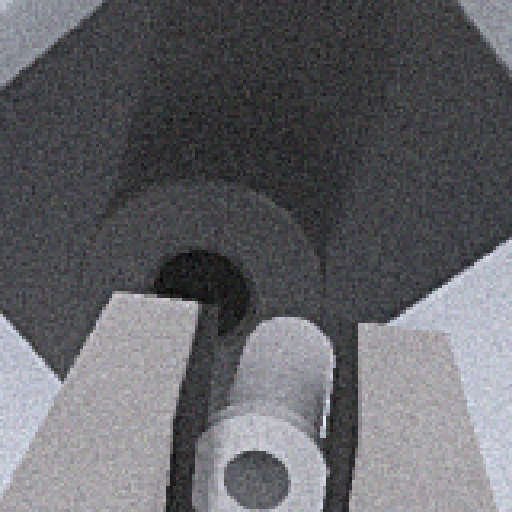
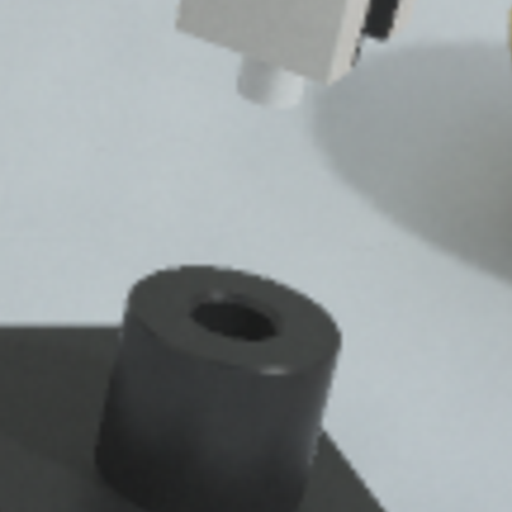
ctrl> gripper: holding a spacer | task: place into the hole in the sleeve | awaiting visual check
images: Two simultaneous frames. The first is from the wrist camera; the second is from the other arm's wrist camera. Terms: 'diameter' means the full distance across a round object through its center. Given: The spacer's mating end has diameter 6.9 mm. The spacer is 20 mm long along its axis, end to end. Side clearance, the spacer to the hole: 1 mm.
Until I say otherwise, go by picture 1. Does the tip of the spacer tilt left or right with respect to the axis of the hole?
right
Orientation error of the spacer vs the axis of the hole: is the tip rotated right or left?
right
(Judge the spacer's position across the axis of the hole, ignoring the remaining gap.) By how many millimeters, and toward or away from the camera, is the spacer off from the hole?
5 mm toward the camera.
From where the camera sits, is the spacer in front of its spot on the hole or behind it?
in front
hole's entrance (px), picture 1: x=199, y=298
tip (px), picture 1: x=288, y=358
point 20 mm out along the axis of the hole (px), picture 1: x=175, y=389
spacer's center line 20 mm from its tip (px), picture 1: x=256, y=480
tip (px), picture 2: x=268, y=92
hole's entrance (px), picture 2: x=235, y=315
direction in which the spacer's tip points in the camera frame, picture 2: [-0.13, 0.86, 0.49]
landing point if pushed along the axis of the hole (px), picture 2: x=227, y=273
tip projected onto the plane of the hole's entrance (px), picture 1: x=297, y=263
